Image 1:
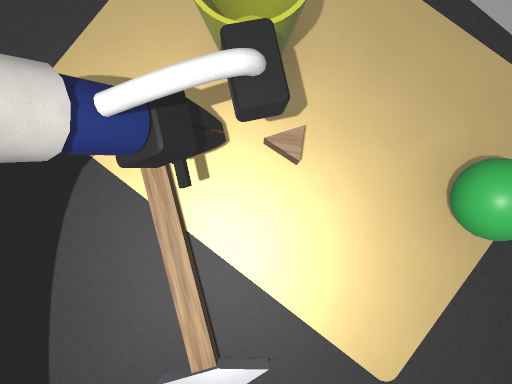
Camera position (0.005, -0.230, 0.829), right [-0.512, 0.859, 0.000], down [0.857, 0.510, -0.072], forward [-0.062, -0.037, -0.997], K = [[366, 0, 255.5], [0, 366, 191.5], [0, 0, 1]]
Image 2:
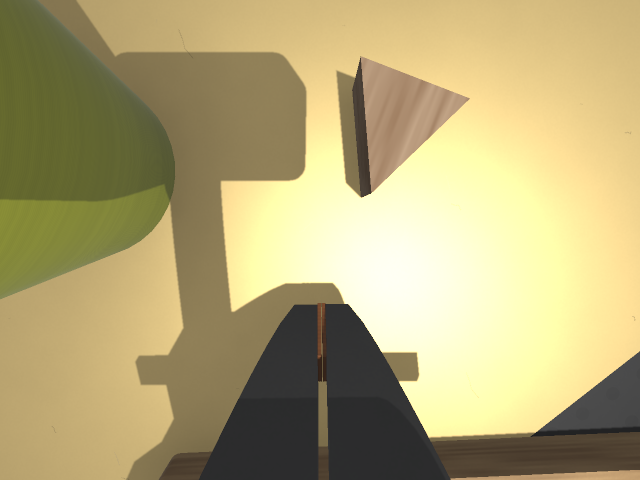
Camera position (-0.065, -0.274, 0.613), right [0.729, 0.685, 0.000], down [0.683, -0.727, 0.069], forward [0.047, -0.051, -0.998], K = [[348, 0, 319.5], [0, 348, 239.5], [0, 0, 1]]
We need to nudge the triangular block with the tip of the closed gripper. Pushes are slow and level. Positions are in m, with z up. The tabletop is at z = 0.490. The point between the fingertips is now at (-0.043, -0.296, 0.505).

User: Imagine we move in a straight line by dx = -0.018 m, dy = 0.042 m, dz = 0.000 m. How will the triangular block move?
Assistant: It slides along with almost no turn.

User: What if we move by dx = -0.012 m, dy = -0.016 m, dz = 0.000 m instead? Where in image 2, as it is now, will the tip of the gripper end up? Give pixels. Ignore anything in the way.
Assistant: (260, 325)
